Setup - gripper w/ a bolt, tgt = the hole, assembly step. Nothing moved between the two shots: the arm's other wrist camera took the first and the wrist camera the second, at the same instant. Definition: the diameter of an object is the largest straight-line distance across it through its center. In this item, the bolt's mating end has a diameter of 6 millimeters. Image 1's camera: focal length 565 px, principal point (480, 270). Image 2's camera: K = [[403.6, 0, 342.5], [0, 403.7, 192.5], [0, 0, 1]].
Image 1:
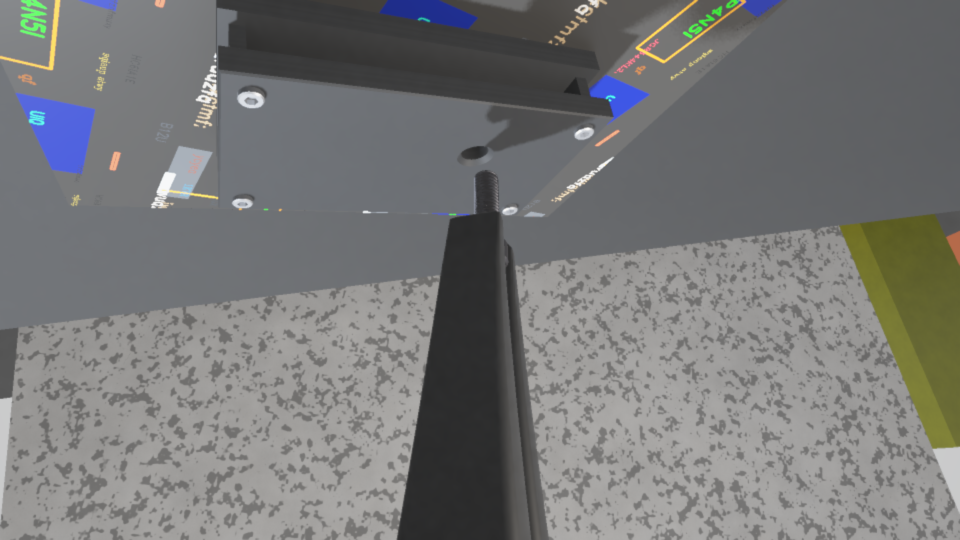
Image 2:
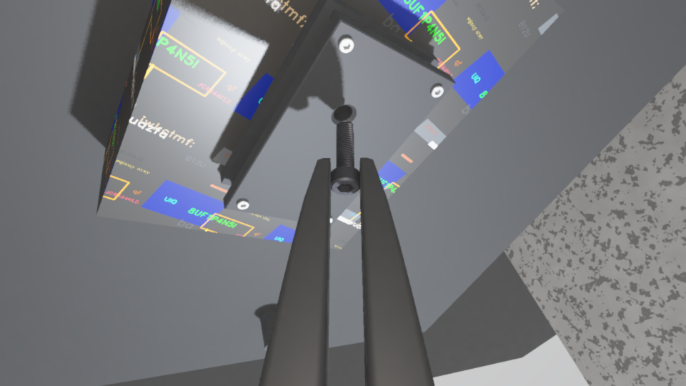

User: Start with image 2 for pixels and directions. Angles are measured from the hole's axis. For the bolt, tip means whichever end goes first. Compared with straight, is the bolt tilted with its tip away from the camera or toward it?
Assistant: It's tilted with its tip toward the camera.
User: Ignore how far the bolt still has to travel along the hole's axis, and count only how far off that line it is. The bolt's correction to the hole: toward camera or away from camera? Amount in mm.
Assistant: Away from camera, 2 mm.
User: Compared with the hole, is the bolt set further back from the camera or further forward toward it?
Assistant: Further forward
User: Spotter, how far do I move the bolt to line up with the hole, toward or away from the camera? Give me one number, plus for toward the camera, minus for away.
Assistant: -2 mm
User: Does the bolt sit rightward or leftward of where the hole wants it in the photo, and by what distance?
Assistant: Leftward, 1 mm
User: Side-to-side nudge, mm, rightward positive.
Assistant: 1 mm
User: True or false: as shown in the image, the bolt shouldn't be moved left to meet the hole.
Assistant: True
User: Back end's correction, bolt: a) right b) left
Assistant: a
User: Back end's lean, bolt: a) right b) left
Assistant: b
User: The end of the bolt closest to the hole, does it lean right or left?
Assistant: It leans right.
